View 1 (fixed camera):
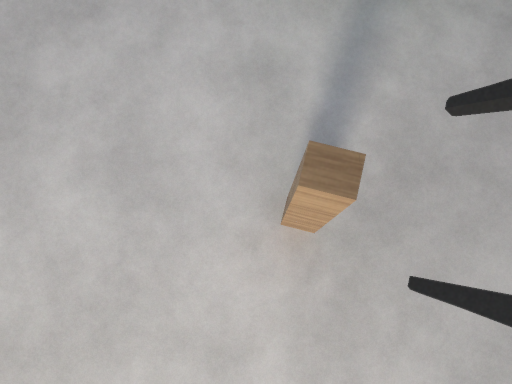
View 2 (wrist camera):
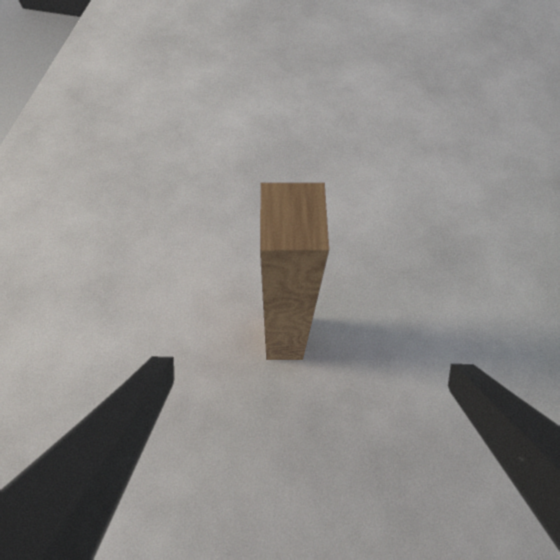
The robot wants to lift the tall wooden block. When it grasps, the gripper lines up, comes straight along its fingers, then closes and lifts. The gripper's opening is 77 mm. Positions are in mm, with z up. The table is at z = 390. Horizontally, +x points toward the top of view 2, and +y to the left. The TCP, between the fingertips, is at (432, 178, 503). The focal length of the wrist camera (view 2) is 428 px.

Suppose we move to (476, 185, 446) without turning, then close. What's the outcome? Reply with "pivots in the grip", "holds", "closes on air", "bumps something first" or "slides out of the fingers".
holds
